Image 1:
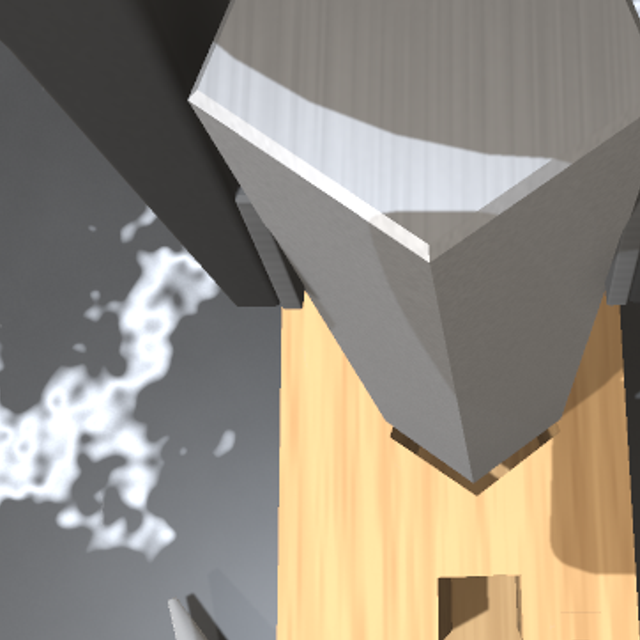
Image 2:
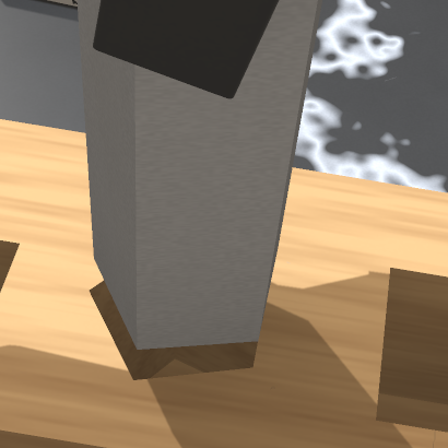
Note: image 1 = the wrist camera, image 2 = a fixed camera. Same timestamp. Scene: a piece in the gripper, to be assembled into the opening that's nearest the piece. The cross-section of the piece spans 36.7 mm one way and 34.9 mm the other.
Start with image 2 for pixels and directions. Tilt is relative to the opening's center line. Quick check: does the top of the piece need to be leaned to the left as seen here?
Yes.
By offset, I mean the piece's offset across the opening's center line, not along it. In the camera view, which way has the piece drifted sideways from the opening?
To the right
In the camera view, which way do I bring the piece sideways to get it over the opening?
To the left
